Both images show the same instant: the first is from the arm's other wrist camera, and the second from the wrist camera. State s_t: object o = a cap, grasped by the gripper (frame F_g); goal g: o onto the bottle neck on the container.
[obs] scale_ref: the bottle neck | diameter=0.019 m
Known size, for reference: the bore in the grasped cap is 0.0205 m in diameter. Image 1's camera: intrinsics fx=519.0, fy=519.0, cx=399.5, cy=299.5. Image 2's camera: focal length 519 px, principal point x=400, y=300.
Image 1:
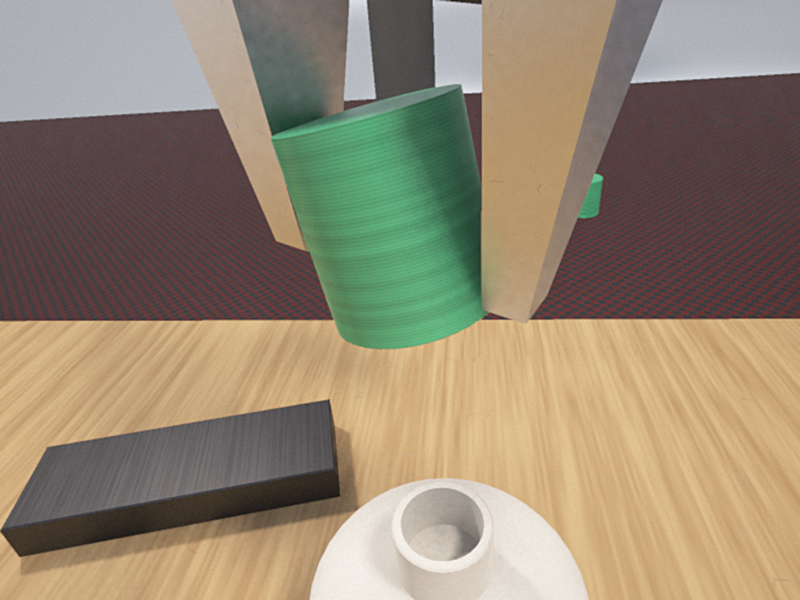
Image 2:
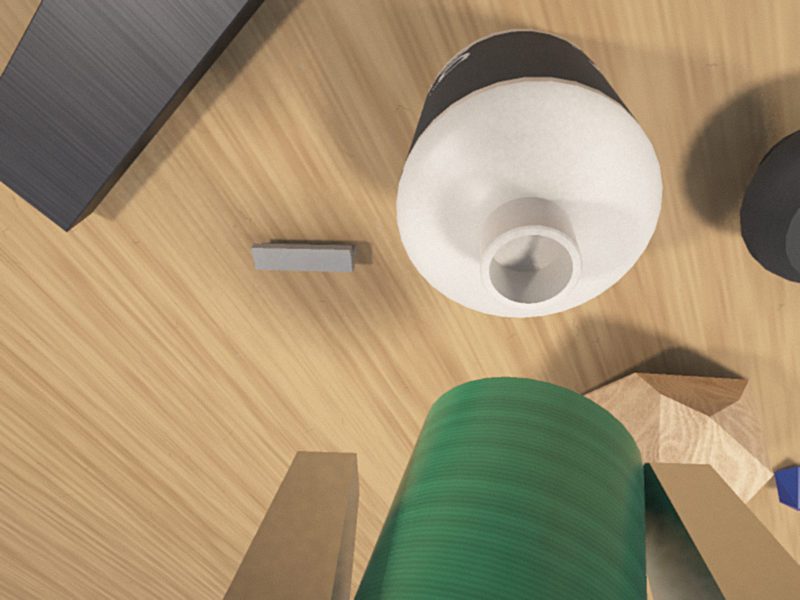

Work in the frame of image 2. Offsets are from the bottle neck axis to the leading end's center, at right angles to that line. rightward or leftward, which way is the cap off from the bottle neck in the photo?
leftward
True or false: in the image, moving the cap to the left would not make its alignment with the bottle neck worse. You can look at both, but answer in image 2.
False
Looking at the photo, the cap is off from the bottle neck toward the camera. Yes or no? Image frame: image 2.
Yes
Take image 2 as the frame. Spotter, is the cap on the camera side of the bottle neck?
Yes
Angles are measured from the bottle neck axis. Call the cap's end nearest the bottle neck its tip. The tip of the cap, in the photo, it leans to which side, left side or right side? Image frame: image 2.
right
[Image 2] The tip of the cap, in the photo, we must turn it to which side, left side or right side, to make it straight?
left
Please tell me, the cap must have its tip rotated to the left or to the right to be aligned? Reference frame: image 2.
To the left.
